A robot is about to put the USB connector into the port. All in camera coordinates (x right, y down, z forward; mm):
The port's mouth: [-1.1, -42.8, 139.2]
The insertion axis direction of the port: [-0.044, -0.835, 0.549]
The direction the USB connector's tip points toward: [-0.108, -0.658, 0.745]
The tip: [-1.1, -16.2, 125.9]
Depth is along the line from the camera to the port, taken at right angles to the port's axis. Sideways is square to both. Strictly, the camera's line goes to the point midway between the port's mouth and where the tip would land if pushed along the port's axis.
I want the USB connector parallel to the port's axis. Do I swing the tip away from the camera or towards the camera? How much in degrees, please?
Towards, 15 deg

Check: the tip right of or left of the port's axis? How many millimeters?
Left, 1.4 mm

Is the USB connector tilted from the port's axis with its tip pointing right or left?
Left

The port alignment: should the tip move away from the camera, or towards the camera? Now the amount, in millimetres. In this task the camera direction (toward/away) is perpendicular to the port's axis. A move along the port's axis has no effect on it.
Towards, 3.5 mm
